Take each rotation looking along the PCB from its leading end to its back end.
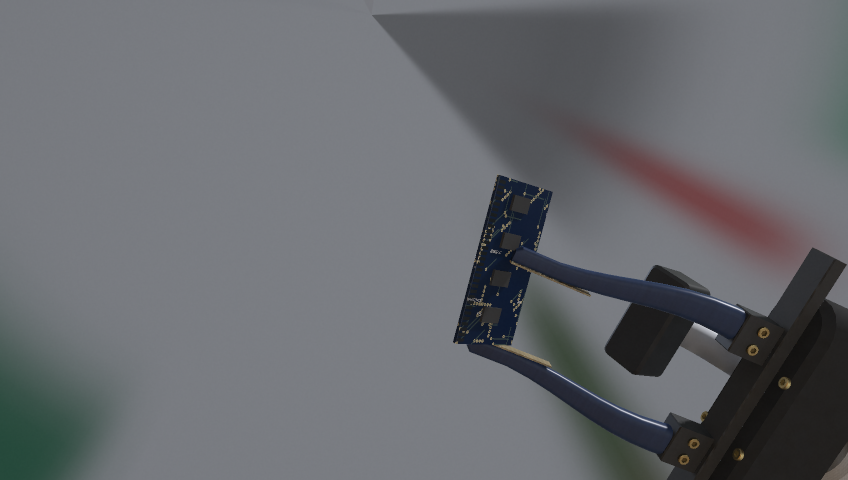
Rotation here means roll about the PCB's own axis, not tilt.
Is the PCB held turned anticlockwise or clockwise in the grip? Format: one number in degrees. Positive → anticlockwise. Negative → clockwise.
15
